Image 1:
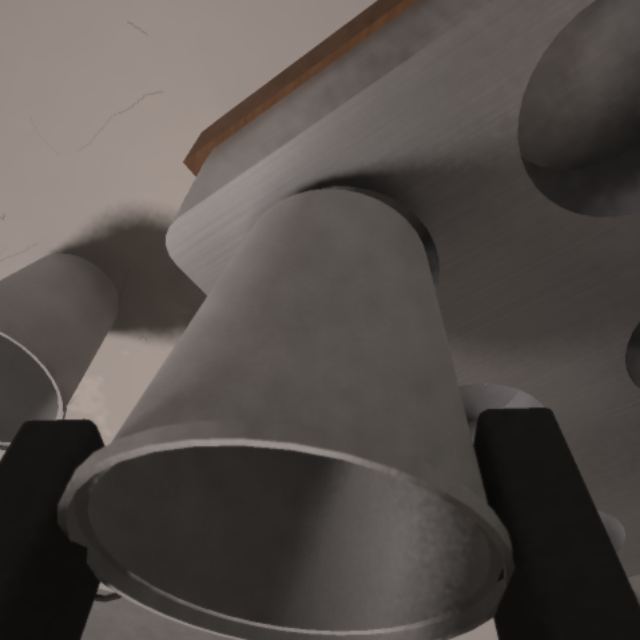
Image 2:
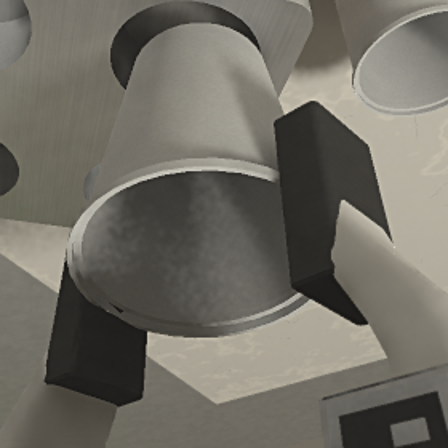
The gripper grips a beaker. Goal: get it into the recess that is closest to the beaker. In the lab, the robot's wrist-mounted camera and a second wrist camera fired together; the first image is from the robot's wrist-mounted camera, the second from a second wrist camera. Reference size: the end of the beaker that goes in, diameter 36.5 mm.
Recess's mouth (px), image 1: (340,277)
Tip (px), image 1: (335,270)
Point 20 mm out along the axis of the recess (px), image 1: (340,339)
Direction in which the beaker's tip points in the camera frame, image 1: [0.10, -0.64, 0.76]
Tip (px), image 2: (199,79)
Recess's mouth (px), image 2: (185,61)
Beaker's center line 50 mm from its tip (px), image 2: (203,227)
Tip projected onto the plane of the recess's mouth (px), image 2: (199,68)
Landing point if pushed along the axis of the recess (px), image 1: (335,259)

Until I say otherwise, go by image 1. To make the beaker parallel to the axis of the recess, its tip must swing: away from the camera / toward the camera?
Away

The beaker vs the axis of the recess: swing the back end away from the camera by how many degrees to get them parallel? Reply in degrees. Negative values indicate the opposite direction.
-4

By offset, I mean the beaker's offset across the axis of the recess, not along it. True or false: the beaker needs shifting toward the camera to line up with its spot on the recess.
False

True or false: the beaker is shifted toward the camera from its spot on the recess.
True

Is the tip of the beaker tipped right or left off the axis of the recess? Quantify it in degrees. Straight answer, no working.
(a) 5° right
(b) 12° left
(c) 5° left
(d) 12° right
a

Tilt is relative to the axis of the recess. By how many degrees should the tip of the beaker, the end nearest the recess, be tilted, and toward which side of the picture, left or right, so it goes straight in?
5° to the left

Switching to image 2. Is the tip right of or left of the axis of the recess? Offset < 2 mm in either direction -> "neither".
Right

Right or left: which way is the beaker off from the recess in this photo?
It's off to the right.
